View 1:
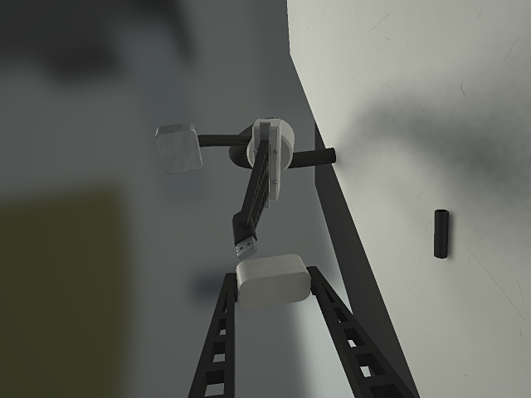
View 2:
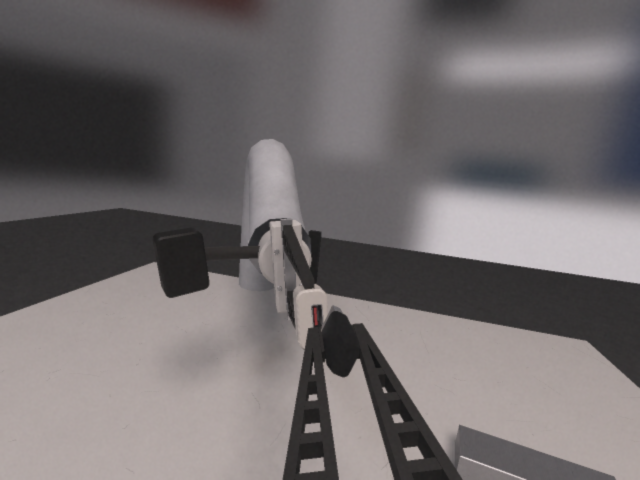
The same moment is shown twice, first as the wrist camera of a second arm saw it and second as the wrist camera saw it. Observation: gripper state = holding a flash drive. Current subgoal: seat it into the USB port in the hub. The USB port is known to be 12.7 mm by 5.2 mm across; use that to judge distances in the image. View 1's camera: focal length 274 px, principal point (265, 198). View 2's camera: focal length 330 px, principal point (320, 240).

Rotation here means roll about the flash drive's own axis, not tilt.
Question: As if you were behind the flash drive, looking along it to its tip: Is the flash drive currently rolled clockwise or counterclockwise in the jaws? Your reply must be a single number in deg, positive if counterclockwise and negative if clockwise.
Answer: -30
